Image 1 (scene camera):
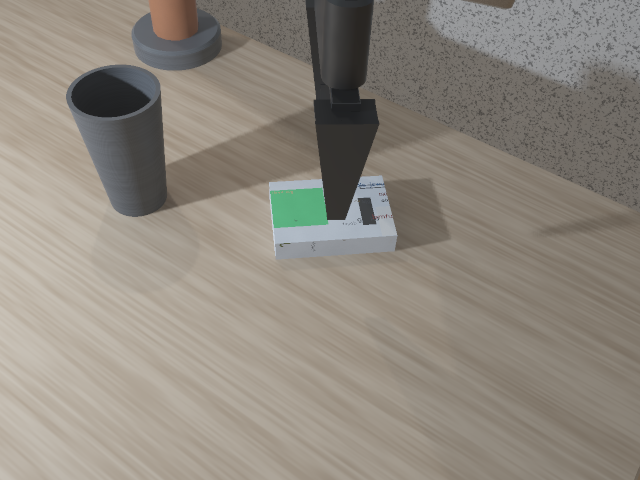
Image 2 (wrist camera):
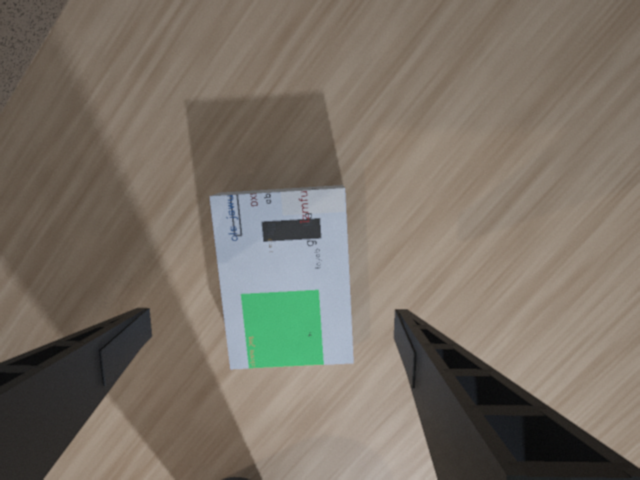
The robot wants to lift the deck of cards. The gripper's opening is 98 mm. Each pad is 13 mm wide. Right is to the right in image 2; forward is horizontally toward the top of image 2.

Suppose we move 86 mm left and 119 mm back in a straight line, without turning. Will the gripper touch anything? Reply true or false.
true
